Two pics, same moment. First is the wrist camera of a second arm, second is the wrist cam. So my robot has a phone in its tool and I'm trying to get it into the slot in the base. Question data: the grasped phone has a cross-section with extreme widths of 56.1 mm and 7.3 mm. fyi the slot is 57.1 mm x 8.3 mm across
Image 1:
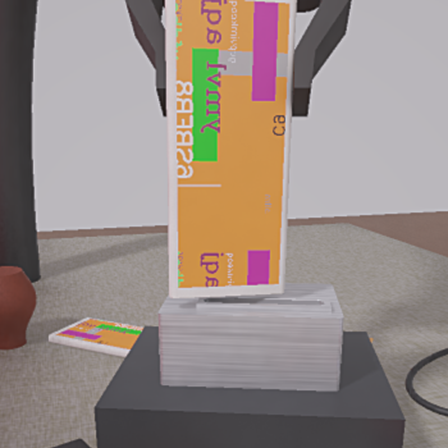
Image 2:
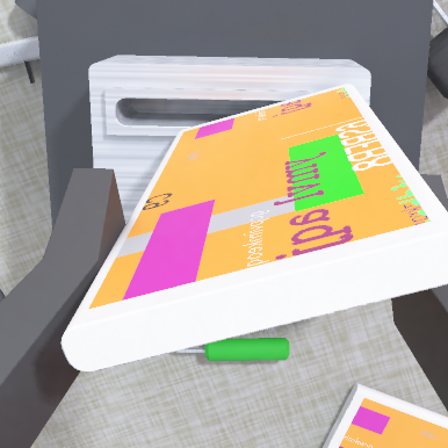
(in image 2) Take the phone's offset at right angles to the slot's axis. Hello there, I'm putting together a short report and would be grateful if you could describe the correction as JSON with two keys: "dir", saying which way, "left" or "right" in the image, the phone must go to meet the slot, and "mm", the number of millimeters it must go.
{"dir": "left", "mm": 17.3}

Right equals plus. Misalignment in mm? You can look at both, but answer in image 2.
17.3 mm

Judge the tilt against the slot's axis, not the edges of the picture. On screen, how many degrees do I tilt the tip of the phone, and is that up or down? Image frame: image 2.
2.2°, down

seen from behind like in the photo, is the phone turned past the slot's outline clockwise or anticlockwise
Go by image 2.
anticlockwise

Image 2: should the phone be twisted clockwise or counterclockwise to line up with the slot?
clockwise

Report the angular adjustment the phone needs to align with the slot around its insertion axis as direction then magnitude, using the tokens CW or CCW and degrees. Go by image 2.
CW 16.7

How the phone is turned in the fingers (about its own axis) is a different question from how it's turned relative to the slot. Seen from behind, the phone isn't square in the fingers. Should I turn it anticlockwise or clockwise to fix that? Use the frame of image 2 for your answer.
clockwise

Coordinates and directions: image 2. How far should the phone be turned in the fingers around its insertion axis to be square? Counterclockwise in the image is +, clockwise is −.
-16.8°

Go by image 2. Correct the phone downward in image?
No

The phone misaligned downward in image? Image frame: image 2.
Yes
